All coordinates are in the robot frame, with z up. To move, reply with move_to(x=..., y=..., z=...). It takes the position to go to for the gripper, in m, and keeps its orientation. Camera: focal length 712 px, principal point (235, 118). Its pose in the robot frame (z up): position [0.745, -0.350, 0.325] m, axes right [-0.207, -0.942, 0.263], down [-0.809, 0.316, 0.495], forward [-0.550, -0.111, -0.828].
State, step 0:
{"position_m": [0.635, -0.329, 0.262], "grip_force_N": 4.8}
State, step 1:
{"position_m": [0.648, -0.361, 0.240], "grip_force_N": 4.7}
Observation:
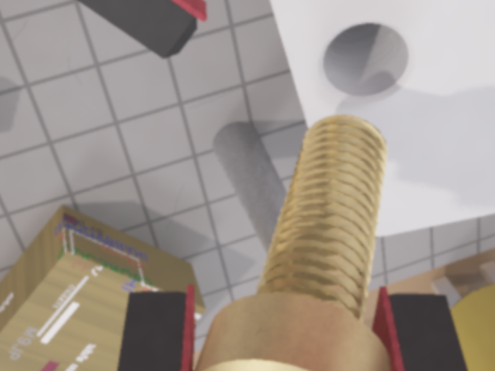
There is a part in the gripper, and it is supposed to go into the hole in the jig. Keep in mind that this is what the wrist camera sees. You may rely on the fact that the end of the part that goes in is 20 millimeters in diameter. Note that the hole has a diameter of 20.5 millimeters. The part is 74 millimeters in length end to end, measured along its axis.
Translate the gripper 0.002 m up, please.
move_to(x=0.648, y=-0.361, z=0.242)
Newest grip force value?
4.7 N
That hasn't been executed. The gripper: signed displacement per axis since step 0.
[0.013, -0.032, -0.022]
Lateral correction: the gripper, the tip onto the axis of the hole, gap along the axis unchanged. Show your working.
Now at [0.648, -0.361, 0.240]
Move by [0.013, -0.008, 0.003]
x: 0.648 + 0.013 = 0.661
y: -0.361 - 0.008 = -0.369
z: 0.240 + 0.003 = 0.243
Answer: move_to(x=0.661, y=-0.369, z=0.243)
